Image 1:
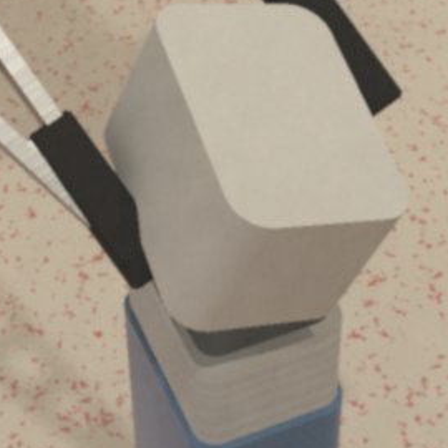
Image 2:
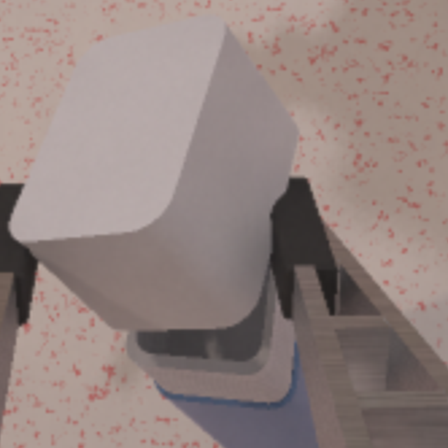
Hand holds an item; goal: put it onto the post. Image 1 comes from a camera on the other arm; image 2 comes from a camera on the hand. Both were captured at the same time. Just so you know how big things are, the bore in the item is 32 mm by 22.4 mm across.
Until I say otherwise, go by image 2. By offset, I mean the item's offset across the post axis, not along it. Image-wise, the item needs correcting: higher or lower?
Lower

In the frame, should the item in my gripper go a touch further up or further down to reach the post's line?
down

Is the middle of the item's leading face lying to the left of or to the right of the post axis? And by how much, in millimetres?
Right, 3 mm

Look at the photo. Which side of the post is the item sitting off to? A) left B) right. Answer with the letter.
B
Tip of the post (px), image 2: (207, 266)
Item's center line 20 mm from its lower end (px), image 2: (126, 132)

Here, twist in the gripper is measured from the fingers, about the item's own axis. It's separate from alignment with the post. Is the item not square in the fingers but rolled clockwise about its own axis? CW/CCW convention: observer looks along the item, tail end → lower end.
Yes

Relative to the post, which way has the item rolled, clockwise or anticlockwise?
Clockwise
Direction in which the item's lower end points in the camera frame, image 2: [0.51, 0.62, 0.59]
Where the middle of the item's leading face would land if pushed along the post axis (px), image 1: (219, 282)
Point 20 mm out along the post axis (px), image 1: (229, 163)
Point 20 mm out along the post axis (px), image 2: (171, 215)
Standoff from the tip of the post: 13 mm
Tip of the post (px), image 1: (229, 267)
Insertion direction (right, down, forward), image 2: [0.28, 0.47, 0.84]
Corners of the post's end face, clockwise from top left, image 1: (117, 215), (255, 172), (350, 324), (200, 376)
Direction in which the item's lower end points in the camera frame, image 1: [-0.36, 0.63, 0.69]
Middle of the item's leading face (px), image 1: (218, 215)

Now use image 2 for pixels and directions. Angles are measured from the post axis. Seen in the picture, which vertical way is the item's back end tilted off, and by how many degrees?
Up, 15.0°

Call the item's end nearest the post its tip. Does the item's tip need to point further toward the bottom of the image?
No

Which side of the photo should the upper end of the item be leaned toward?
The right.

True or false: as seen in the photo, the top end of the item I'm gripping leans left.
True
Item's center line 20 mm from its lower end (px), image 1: (275, 117)
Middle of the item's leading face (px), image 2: (203, 221)

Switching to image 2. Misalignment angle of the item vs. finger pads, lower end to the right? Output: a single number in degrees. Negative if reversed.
30.3
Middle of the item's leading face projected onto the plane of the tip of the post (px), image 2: (225, 255)
